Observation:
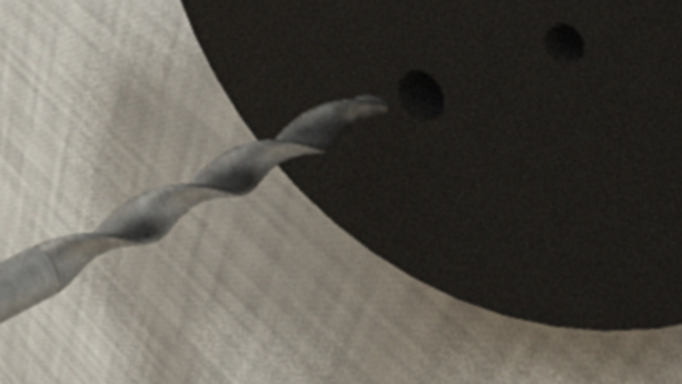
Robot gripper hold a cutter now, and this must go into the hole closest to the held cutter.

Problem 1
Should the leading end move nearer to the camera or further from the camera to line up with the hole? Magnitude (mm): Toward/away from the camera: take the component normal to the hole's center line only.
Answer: nearer, 1.2 mm

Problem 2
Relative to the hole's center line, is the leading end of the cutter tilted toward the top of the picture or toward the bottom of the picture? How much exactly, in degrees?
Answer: 0.0°

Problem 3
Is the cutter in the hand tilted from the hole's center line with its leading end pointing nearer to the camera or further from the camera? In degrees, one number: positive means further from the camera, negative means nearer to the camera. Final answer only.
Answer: 0.0

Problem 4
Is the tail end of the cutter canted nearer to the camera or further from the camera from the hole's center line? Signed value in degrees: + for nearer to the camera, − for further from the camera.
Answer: 0.0

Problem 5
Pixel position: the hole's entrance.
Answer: (420,96)

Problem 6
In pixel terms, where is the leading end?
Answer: (370,105)

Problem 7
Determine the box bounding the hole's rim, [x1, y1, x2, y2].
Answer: [398, 69, 444, 122]

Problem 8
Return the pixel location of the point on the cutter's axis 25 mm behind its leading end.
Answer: (85,249)

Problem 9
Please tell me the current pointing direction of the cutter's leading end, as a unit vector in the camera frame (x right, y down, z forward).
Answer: [0.78, -0.36, 0.51]

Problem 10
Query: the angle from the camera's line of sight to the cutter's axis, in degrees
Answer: 46.2°

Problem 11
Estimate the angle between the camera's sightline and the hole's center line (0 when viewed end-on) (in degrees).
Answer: 44.2°

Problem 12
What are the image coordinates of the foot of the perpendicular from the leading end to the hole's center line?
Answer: (389,112)

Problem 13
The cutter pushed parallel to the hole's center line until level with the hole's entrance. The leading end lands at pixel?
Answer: (401,89)
